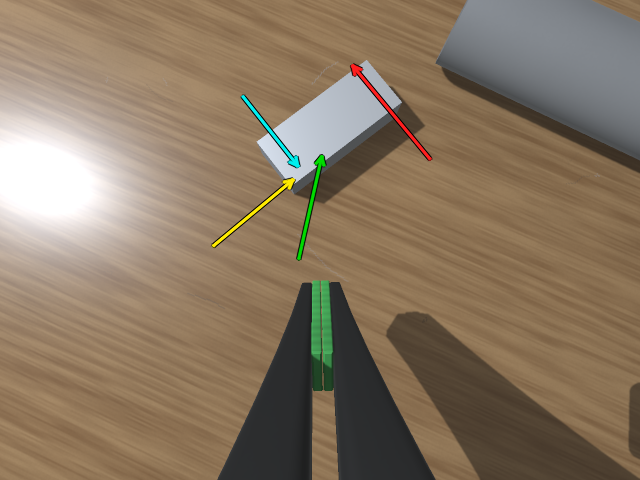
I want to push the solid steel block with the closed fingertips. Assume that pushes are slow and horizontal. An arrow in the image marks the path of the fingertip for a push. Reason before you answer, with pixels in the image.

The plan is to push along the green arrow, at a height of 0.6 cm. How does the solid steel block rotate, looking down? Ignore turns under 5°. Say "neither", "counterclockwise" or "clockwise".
Center of mass: [329, 129]
Path: [298, 258] to [321, 156]
Looking along the push, its line passes 0.1 cm left of the center of mass.
The fingertip meets that side 50° from head-on, so it slides along it, and the force ends up left of the center of mass.
That turns it clockwise.
Answer: clockwise
